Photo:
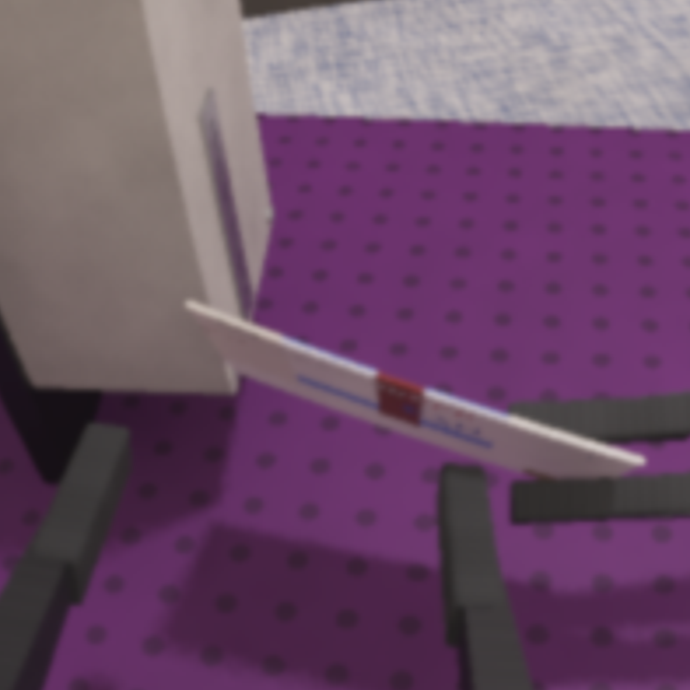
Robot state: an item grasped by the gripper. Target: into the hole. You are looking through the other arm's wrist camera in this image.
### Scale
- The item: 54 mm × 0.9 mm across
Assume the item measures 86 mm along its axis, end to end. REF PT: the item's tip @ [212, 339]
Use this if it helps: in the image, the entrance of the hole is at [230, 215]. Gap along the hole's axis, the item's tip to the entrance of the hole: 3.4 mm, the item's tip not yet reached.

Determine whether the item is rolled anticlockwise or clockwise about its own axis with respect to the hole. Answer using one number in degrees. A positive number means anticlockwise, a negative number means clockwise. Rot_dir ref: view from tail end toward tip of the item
+29
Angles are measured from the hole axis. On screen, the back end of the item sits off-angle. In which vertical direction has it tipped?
Down
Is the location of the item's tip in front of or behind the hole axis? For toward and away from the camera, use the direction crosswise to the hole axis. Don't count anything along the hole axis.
in front
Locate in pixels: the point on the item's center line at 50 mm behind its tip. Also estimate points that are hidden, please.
[441, 423]
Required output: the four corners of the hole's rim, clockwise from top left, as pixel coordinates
[213, 122], [247, 293], [246, 297], [212, 126]
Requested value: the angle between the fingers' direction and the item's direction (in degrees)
20 degrees
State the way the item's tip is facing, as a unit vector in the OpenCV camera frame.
[-0.95, -0.31, 0.09]
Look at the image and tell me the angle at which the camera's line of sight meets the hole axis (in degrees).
76 degrees
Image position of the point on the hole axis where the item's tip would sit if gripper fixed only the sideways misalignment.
[244, 215]
